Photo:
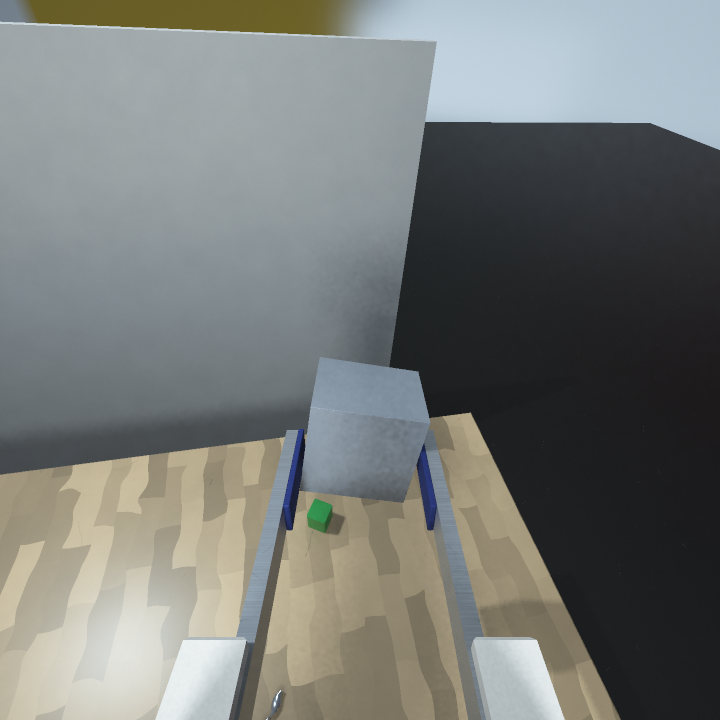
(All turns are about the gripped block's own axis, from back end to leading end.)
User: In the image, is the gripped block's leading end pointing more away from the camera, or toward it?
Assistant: Away
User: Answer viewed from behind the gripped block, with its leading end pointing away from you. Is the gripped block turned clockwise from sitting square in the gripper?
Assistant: Yes
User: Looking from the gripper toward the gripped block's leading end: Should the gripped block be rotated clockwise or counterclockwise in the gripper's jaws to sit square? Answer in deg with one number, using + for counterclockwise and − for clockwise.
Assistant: 10
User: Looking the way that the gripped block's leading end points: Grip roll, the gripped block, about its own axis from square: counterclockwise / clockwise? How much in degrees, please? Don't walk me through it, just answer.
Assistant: Clockwise, 10°
